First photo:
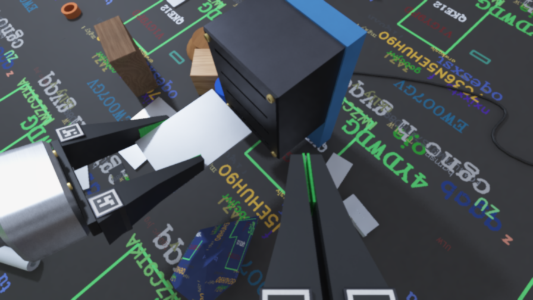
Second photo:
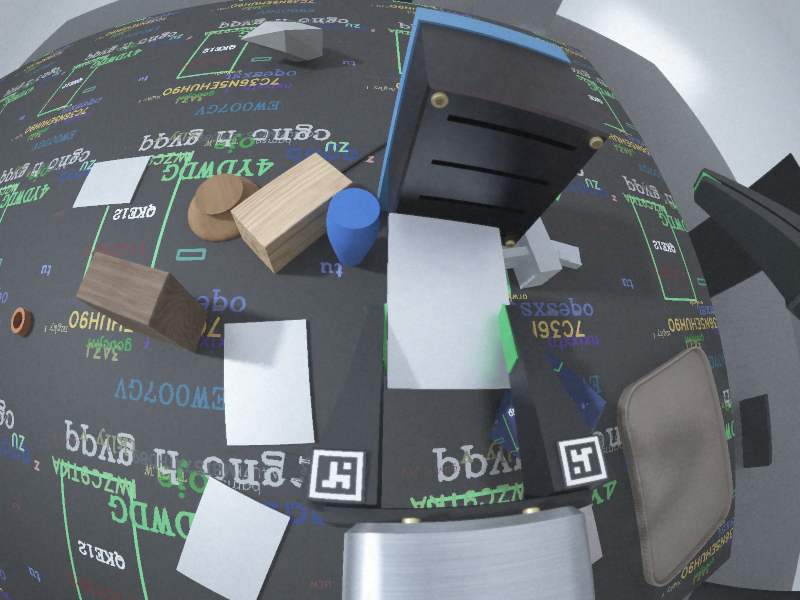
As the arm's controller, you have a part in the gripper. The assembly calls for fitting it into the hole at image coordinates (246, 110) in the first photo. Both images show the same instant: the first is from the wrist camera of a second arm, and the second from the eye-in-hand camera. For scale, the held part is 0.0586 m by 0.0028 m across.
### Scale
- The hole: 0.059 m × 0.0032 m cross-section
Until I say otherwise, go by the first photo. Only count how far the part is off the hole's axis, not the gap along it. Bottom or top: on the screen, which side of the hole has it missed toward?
top
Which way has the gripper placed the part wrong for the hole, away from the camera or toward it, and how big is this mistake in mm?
Away from the camera, 14 mm.
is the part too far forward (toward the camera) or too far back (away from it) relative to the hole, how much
too far back, 14 mm
